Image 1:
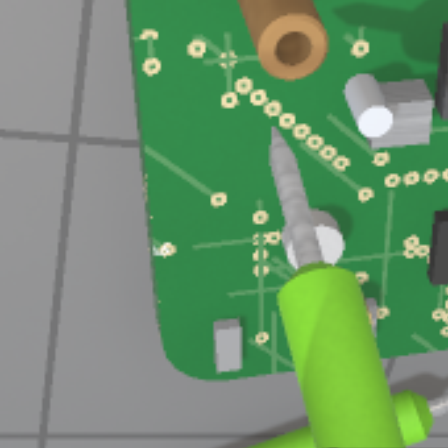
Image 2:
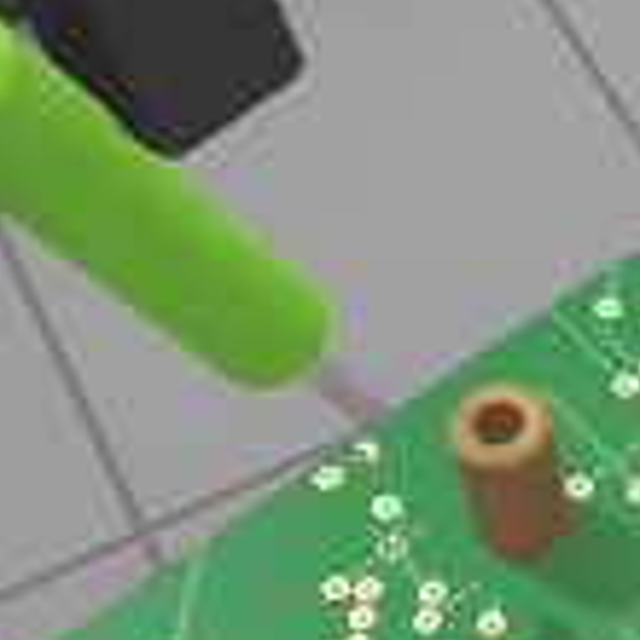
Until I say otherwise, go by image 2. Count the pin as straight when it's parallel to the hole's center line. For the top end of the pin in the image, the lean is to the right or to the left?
left
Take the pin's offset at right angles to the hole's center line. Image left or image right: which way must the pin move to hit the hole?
Image right
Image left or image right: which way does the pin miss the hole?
Image left
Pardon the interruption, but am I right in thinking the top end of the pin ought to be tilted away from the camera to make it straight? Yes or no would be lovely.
Yes
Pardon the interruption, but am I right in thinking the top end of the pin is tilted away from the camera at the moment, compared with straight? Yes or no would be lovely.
No
